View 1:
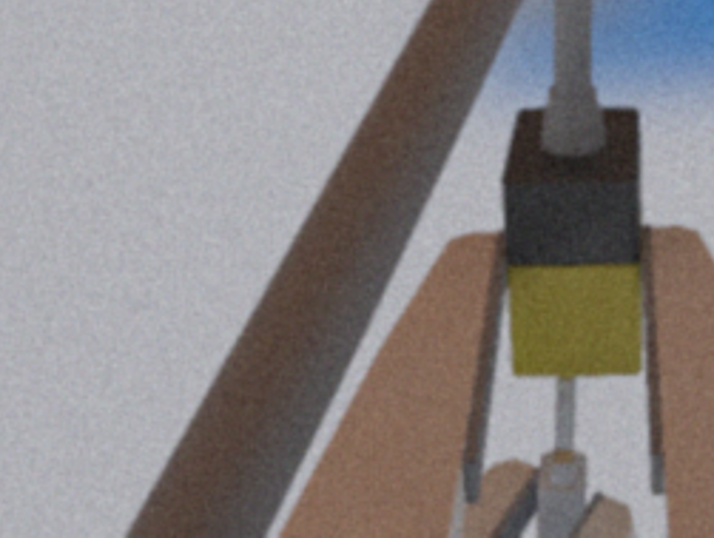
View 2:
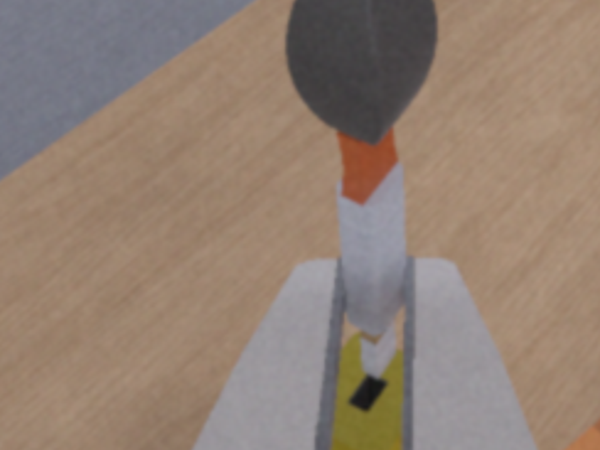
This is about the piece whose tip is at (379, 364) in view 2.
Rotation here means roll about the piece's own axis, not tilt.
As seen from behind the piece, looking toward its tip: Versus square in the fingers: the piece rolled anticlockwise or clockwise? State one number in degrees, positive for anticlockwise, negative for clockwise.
-31

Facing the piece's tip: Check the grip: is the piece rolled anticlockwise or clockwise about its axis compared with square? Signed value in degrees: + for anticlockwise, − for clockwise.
31

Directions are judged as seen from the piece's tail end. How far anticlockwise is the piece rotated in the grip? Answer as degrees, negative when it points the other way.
-31

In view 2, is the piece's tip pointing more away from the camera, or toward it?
away
